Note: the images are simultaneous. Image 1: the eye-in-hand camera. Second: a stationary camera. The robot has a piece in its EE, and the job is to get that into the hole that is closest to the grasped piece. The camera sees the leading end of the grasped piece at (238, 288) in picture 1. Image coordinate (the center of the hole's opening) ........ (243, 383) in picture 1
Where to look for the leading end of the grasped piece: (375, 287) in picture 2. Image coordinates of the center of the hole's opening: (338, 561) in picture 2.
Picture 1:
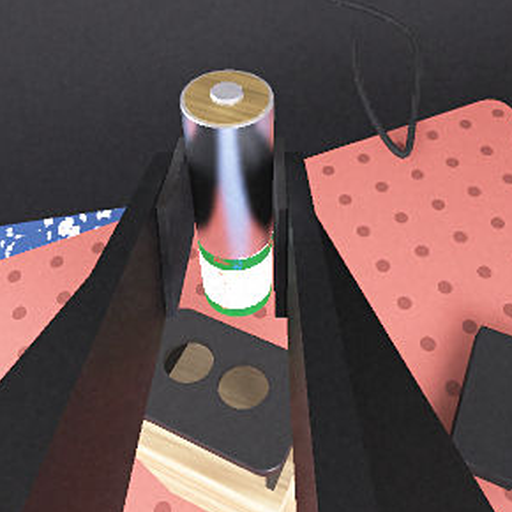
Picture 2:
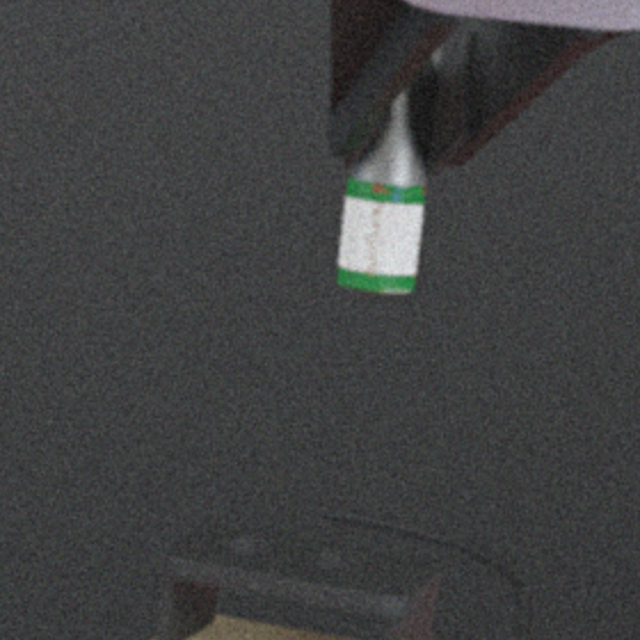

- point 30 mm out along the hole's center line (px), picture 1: (241, 342)
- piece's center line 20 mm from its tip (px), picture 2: (384, 202)
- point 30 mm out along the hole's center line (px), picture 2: (351, 443)
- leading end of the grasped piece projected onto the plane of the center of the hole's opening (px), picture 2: (343, 567)
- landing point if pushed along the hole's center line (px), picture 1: (243, 397)

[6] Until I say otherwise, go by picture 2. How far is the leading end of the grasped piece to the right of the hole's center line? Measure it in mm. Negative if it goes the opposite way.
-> 1.4

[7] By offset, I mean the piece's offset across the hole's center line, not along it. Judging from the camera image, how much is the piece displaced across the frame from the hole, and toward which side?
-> 1.4 mm toward the right

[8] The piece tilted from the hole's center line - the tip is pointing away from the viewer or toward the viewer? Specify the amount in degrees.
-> 0°

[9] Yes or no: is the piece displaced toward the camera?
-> Yes

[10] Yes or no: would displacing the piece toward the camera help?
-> No

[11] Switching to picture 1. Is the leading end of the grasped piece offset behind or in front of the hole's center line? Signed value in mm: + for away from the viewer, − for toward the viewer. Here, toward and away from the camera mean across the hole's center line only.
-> -5.4
